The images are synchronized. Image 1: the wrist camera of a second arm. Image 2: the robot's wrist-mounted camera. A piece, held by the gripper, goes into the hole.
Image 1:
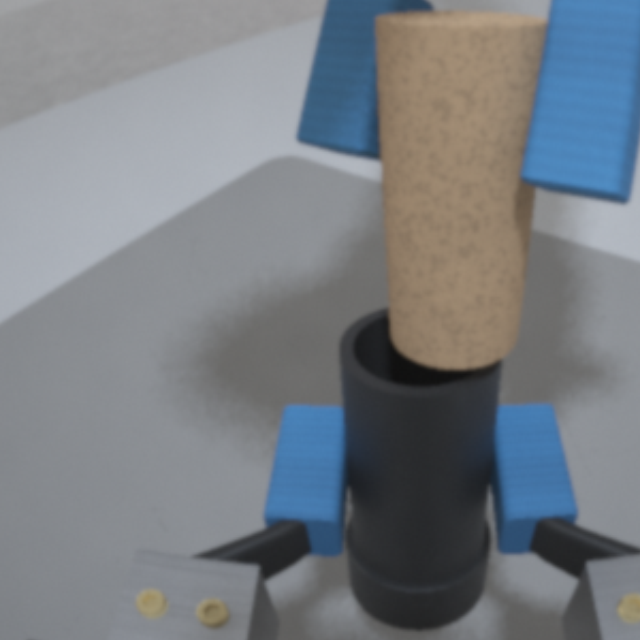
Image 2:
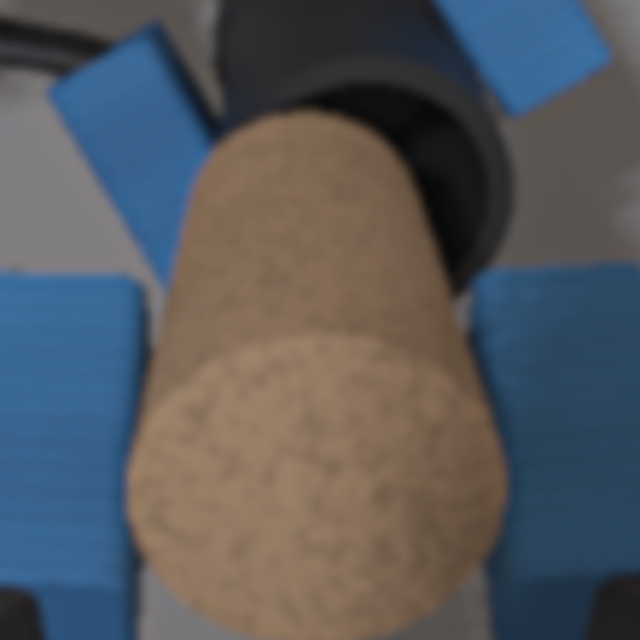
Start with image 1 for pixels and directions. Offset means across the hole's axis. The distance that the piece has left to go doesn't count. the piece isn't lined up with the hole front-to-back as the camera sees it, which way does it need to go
back, away from the camera

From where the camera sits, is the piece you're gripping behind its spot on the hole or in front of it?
In front

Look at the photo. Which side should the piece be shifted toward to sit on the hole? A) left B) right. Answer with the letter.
A
